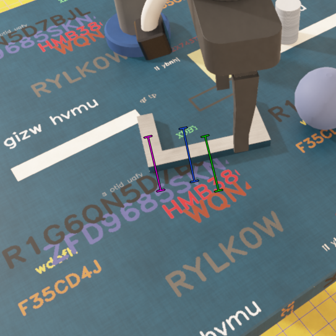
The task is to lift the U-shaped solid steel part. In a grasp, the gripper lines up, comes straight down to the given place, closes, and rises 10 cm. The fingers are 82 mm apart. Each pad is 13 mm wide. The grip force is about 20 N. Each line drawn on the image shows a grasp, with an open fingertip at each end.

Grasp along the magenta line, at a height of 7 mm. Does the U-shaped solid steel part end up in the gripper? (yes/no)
no
